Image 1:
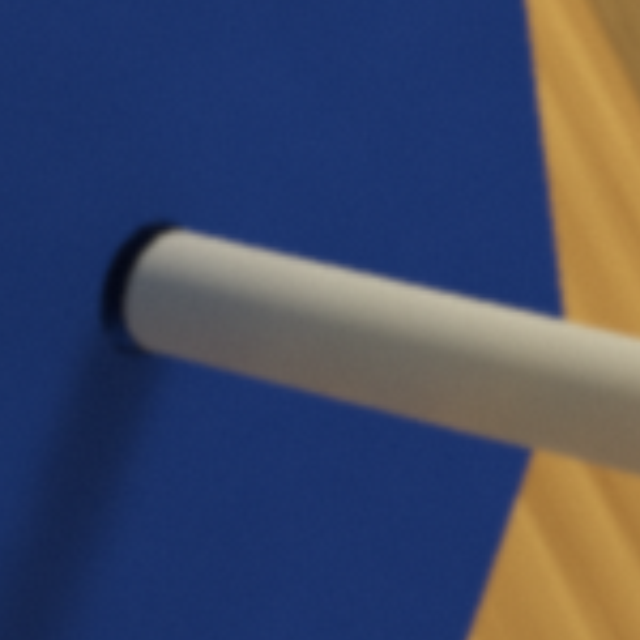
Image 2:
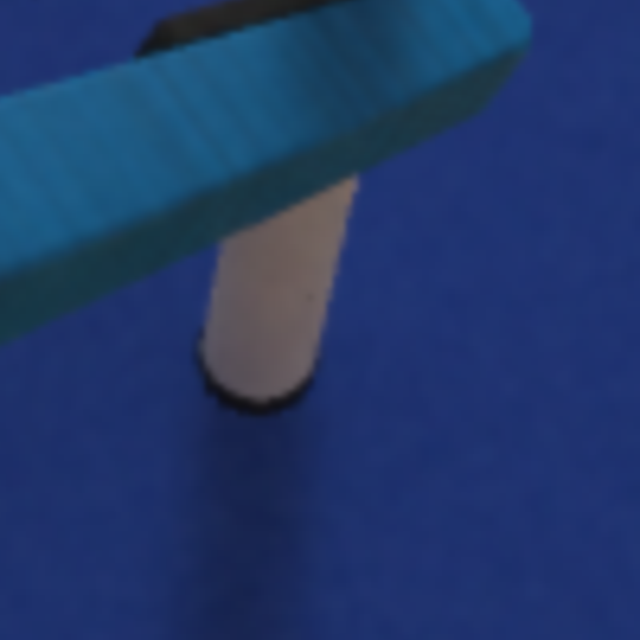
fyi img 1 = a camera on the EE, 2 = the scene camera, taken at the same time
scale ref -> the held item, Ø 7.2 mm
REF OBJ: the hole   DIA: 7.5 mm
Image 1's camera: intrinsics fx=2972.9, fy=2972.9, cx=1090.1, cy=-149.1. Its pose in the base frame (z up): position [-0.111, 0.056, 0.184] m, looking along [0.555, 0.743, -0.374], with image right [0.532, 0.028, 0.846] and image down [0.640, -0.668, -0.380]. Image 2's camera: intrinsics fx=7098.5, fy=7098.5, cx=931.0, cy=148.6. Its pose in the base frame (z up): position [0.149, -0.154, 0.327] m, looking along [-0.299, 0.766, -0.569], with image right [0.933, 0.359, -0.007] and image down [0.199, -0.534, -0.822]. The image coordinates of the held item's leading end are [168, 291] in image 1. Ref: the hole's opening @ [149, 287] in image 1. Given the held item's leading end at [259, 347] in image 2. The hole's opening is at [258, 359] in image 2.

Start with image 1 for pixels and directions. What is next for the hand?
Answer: It's lined up and straight, so push it straight in.
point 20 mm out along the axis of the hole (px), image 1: [416, 354]
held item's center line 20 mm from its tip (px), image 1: [437, 357]
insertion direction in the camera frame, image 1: [-0.90, -0.13, 0.41]
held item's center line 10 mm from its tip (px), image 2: [273, 279]
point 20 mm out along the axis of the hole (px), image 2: [287, 221]
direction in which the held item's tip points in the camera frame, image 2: [-0.17, 0.45, 0.88]
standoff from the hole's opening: 1.5 mm
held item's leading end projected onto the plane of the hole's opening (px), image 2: [256, 357]
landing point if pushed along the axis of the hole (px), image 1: [149, 286]
